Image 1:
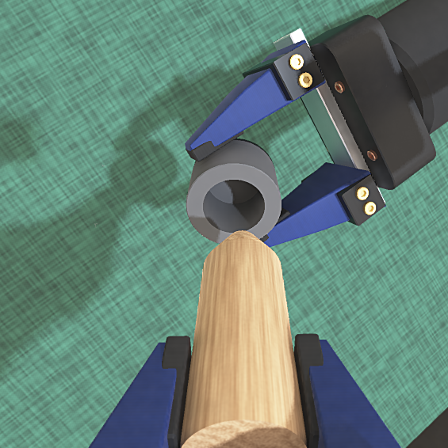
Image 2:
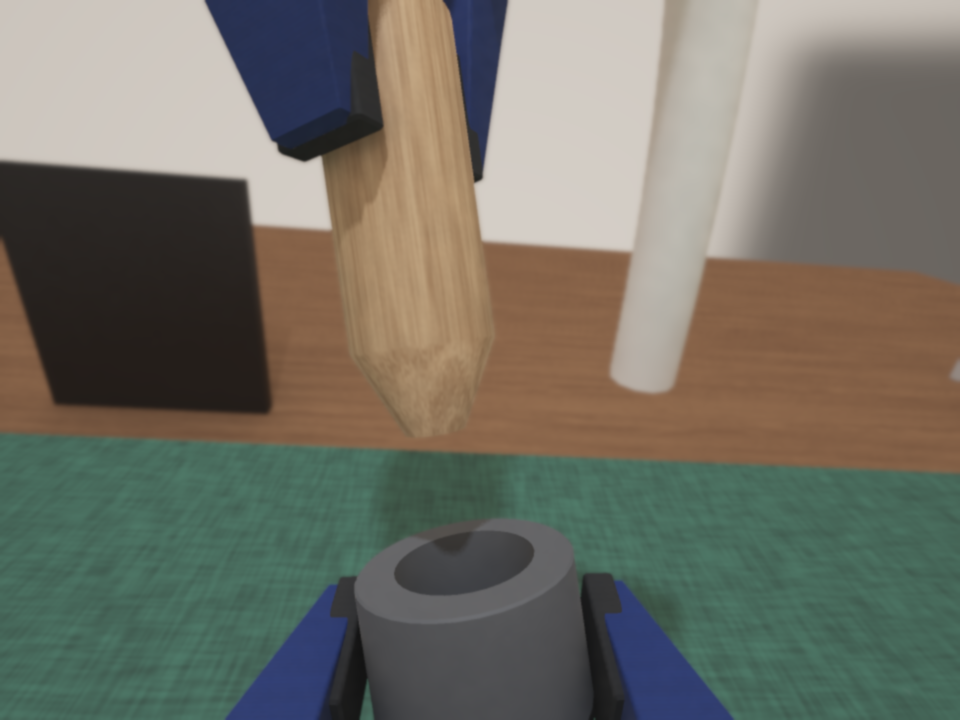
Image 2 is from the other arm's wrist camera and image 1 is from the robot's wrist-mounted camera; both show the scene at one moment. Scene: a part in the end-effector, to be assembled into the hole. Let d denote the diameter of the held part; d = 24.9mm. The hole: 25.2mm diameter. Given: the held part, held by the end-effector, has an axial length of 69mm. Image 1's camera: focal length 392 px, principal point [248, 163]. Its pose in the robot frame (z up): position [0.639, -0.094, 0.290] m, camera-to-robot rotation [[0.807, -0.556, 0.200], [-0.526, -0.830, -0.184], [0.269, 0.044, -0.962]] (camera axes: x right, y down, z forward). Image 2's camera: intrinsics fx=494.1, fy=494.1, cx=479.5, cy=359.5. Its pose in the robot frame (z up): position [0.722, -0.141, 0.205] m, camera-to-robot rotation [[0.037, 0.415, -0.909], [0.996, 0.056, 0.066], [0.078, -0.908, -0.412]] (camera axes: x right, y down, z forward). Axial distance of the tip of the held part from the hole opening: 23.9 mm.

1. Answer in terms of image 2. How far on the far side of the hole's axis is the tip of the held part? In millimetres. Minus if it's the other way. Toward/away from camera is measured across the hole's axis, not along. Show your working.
Image 2: tip at [435, 431], hole at [464, 558]
Image 1: tip at [241, 242], hole at [234, 207]
Let g be the gap along the axis, d the offset away from image 2's camera, and s the offset to the right in image 2
s ≈ -1.7 mm
In image 2 it looks 21.1 mm out along the axis: 0.92 g + 0.39 d = 21.1
In image 1 it looks 2.8 mm across the axis (right is positive): -0.82 d - 0.58 s = 2.8
Solving: g = 23.9 mm, d = -2.2 mm
Final answer: -2.2

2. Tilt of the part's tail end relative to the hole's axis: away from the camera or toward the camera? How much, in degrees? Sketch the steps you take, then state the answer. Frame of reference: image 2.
If it were straight, the part would be seen about 81° from end-on
It's seen about 81° from end-on
Its tail end leans 81 - 81 = 0°
Final answer: 0 degrees

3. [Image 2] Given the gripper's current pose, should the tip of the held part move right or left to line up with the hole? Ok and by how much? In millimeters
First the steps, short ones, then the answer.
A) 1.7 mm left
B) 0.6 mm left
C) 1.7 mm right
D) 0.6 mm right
Tip at [435, 431], hole at [464, 558]
Gap along the axis ≈ 23.9 mm
Pushed straight in, it lands at [455, 565]
Its miss has a component of 9.7 px left
Scale that way ≈ 5.68 px/mm
Offset = 9.7 / 5.68 = 1.7 mm
Final answer: C

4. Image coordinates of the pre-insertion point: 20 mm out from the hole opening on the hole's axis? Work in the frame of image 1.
[233, 236]

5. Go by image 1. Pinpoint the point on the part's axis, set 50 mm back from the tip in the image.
[243, 371]

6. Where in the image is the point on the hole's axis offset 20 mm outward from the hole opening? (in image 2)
[448, 449]

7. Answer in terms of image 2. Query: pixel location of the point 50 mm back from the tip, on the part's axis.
[394, 142]

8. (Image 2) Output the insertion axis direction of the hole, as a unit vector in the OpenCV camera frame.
[0.14, 0.99, 0.03]

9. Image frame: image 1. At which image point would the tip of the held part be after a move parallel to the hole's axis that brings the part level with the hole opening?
[240, 207]
